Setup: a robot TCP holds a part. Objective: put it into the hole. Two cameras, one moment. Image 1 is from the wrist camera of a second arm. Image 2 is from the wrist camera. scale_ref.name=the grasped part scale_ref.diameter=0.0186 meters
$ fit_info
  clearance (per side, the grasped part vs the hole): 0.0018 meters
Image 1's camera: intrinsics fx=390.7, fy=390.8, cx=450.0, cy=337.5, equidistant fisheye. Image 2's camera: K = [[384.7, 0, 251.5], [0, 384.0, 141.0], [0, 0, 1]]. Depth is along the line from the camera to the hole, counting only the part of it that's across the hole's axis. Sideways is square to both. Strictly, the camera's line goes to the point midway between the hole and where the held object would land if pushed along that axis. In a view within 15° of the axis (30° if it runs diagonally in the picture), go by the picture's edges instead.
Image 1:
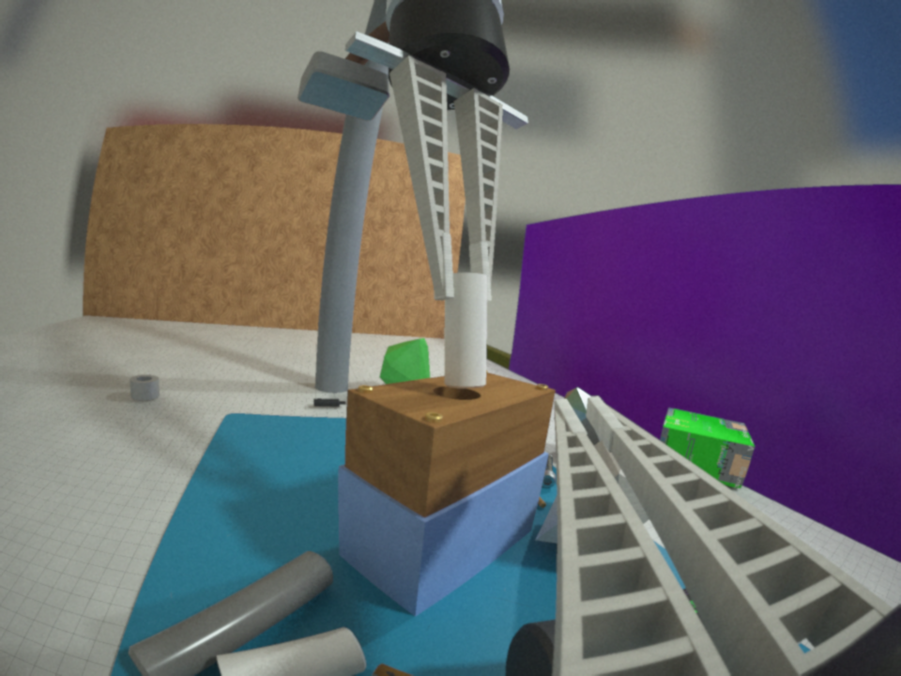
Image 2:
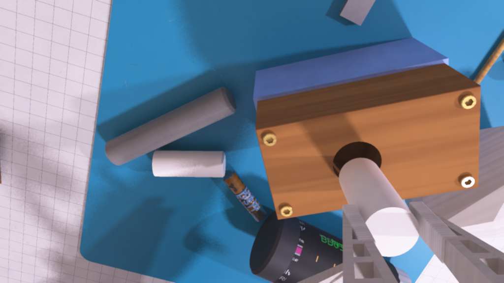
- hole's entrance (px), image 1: (457, 392)
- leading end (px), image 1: (465, 385)
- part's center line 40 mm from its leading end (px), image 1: (465, 296)
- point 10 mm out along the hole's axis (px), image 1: (459, 371)
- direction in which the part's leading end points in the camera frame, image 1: [-0.01, 1.00, 0.01]
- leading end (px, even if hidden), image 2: (359, 176)
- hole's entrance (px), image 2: (357, 163)
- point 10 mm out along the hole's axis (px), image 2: (361, 174)
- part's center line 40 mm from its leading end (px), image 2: (383, 219)
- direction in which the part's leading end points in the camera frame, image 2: [0.05, -0.30, 0.95]
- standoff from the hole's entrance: 4.5 mm
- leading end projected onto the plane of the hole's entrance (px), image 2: (357, 171)
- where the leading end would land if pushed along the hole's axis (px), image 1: (463, 395)
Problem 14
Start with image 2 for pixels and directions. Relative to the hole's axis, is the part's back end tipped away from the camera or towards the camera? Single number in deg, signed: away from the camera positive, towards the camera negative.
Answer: -8
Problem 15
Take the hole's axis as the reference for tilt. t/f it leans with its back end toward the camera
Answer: true
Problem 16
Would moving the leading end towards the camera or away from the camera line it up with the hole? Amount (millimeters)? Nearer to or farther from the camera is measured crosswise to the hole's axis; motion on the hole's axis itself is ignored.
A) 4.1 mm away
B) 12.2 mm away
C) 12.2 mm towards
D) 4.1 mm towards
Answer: D
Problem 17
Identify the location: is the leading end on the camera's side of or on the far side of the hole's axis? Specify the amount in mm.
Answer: far side, 4.1 mm
